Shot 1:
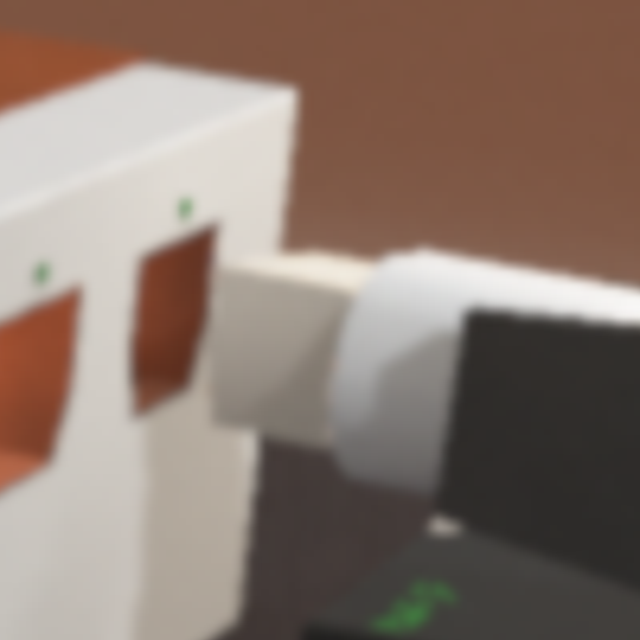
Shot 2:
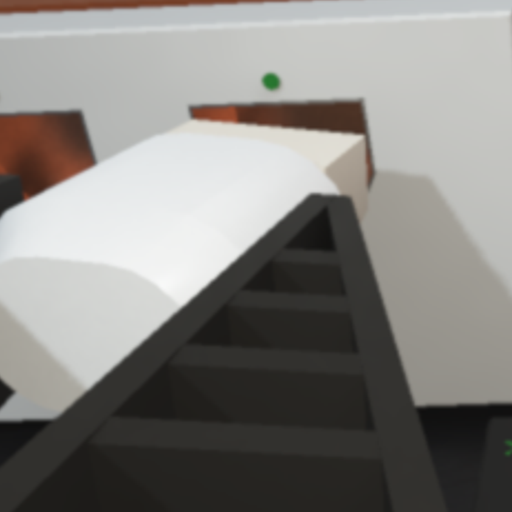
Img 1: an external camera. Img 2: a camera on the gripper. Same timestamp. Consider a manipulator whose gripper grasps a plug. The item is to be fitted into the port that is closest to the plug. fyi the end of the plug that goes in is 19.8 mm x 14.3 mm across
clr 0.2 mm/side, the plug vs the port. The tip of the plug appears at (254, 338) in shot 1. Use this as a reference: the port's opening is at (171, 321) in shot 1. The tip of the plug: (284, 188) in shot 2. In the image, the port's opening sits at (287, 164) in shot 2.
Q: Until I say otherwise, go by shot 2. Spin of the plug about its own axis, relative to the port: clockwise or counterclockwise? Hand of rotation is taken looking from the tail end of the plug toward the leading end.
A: Clockwise
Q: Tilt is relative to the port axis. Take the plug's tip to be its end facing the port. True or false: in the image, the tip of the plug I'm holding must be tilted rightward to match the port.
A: False
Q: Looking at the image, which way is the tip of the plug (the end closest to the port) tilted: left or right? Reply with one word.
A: right
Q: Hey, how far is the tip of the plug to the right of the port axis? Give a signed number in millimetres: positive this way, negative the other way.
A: 1.7
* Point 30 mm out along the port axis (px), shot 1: (497, 382)
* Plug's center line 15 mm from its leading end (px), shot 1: (411, 369)
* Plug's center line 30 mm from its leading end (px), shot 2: (145, 295)
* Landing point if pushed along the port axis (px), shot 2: (302, 168)
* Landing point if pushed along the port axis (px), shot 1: (176, 323)
